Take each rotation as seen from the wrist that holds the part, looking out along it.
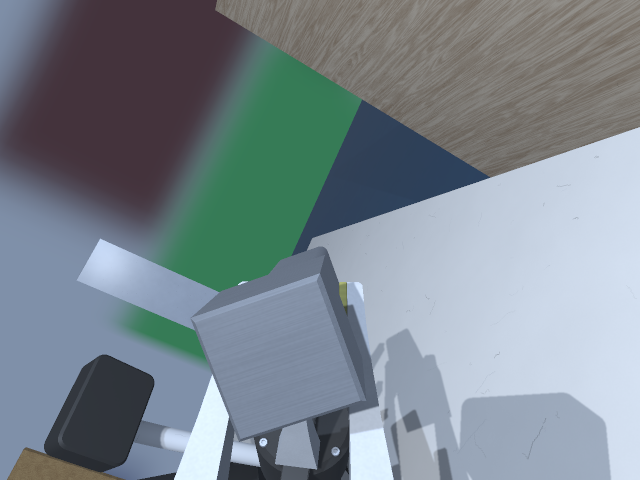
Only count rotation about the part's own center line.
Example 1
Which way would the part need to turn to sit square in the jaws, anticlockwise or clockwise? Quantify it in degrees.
20° clockwise
